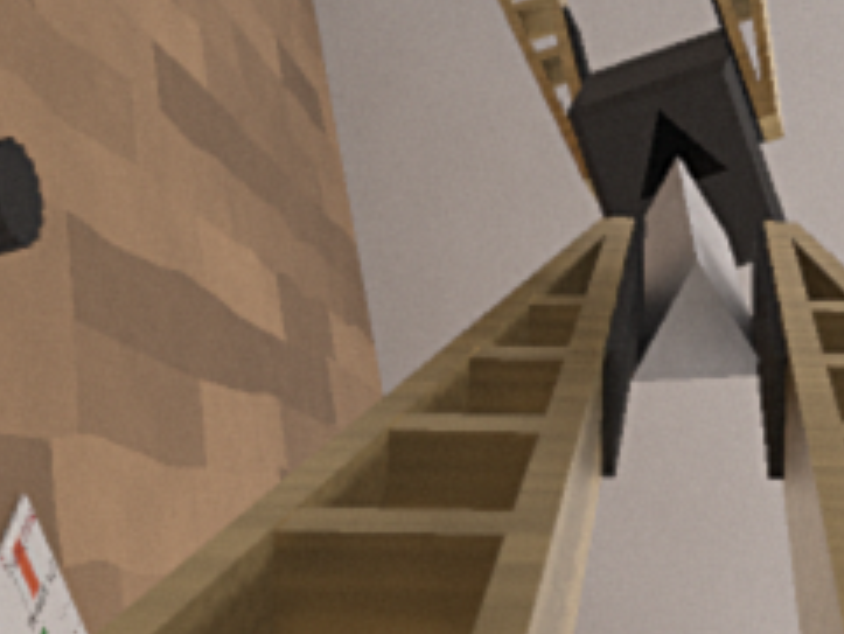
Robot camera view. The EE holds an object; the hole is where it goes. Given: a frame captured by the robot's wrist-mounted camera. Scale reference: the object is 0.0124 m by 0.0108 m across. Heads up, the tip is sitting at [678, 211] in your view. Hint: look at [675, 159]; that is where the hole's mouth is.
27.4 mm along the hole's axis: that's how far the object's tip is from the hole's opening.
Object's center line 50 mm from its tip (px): [698, 333]
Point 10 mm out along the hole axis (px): [675, 172]
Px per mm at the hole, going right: 6.5
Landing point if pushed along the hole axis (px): [679, 169]
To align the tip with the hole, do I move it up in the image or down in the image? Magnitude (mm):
Up, 1.5 mm
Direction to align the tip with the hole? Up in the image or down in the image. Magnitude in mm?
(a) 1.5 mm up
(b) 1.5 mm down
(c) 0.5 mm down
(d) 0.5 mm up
a
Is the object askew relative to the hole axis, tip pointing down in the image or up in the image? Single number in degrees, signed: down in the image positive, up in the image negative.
+1
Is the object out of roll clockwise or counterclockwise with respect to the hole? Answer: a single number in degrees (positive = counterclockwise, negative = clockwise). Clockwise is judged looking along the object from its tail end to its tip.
-18
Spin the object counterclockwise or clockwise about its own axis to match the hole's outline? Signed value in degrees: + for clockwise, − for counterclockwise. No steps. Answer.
-18
